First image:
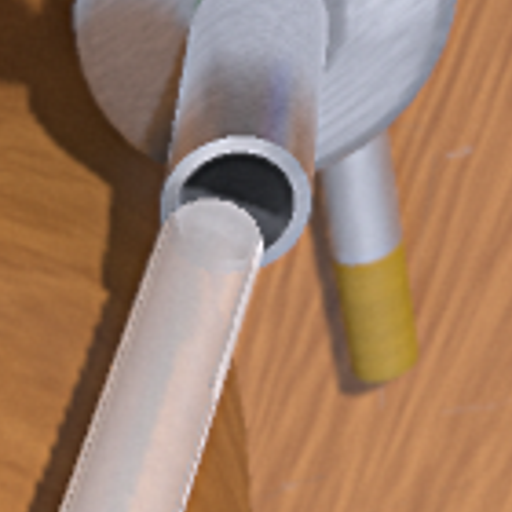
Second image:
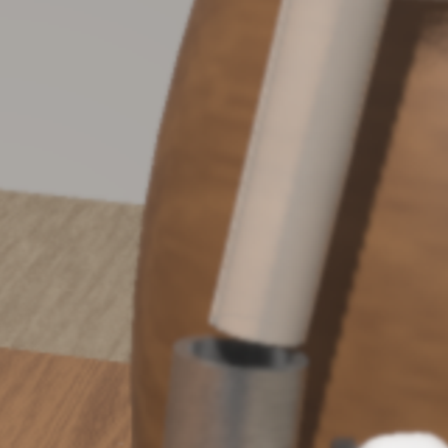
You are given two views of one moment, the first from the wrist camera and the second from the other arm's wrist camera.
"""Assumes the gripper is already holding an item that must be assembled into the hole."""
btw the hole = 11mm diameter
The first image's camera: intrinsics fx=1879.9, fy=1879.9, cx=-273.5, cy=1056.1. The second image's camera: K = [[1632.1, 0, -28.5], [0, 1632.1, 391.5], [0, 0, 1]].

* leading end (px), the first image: (209, 248)
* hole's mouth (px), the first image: (234, 207)
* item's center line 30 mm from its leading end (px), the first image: (143, 444)
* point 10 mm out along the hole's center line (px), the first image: (226, 269)
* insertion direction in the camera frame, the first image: [0.22, -0.82, 0.53]
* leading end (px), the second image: (257, 329)
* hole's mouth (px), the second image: (240, 353)
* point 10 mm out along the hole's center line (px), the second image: (251, 259)
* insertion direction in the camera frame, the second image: [-0.07, 0.95, 0.30]
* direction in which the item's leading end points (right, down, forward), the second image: [-0.17, 0.94, 0.31]
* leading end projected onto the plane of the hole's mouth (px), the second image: (255, 346)
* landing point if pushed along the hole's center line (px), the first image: (211, 237)

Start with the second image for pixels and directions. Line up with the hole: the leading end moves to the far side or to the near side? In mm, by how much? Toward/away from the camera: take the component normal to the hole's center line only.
near side, 3.4 mm

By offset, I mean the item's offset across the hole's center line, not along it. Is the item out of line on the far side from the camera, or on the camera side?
On the far side from the camera, 3.4 mm.

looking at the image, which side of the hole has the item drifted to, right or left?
right

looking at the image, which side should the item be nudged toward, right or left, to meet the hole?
left

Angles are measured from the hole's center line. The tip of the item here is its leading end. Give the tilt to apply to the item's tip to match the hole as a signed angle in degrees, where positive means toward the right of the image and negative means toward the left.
+6°

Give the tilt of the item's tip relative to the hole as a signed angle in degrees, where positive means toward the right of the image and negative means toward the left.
-6°

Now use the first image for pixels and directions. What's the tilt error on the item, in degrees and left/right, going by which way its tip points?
6° right

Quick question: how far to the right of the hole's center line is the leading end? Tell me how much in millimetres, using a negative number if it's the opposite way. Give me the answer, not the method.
-1.8

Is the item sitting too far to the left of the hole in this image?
Yes
